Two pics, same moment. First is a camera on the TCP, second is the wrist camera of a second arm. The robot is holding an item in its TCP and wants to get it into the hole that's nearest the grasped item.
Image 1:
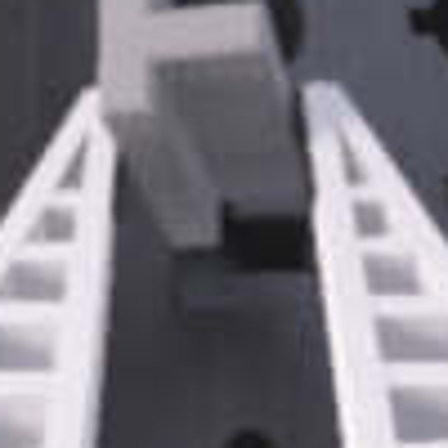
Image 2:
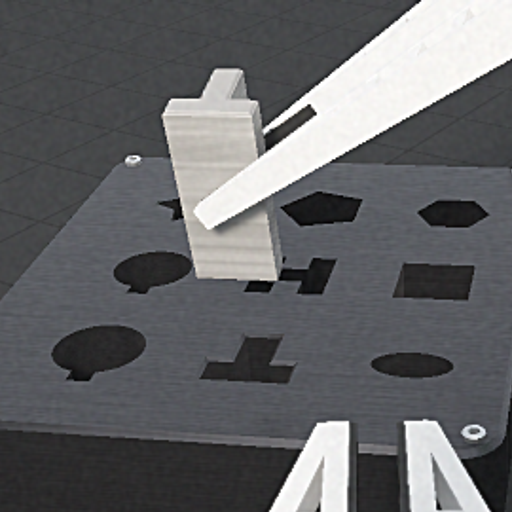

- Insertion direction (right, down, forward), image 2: [0.03, 0.81, 0.59]
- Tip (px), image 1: (242, 181)
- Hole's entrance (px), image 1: (243, 242)
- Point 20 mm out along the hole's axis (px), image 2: (242, 266)
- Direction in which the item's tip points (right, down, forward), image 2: [0.06, 0.70, 0.71]
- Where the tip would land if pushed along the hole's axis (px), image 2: (257, 357)
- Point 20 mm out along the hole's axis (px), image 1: (245, 179)
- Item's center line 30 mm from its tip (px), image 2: (221, 115)
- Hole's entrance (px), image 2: (252, 356)
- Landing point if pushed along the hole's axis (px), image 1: (240, 251)

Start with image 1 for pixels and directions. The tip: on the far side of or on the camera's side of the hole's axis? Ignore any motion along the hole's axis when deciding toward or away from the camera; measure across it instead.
Camera's side

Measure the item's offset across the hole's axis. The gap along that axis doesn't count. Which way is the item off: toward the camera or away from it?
Toward the camera, 1.2 mm.
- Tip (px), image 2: (246, 257)

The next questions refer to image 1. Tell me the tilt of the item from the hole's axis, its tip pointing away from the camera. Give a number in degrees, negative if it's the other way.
0

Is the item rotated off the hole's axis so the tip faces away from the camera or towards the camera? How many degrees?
0°

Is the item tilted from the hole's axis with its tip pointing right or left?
Right

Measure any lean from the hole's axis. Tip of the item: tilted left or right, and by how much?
Right by 10°
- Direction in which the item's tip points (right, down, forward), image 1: [0.17, 0.43, 0.89]
